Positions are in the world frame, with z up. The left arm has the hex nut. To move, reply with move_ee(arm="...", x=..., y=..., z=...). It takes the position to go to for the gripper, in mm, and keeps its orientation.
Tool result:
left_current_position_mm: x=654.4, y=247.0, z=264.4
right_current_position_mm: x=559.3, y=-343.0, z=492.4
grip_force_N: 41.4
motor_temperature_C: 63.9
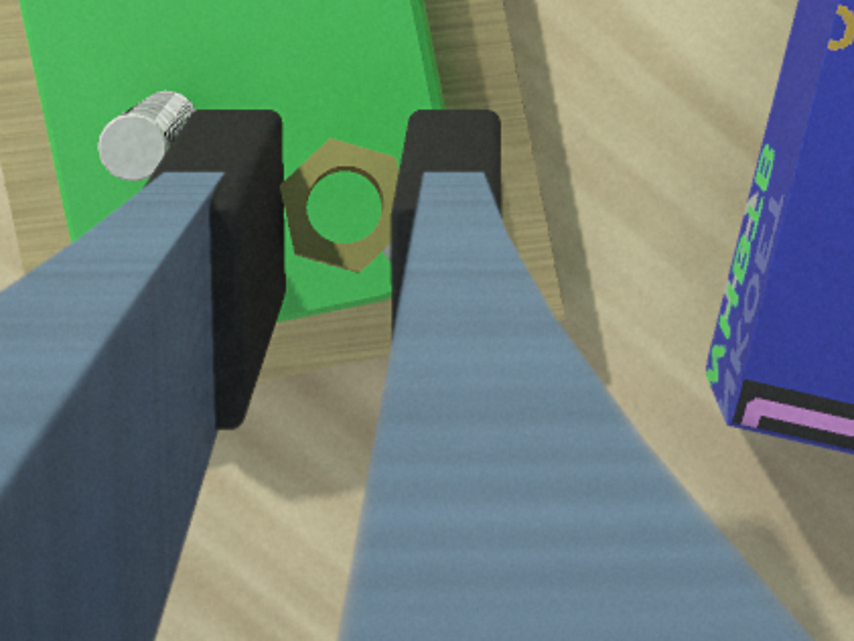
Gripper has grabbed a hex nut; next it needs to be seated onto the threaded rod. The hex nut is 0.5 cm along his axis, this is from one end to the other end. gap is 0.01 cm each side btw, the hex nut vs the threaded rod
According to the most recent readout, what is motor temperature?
63.9 C
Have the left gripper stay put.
move_ee(arm="left", x=654.4, y=247.0, z=264.4)
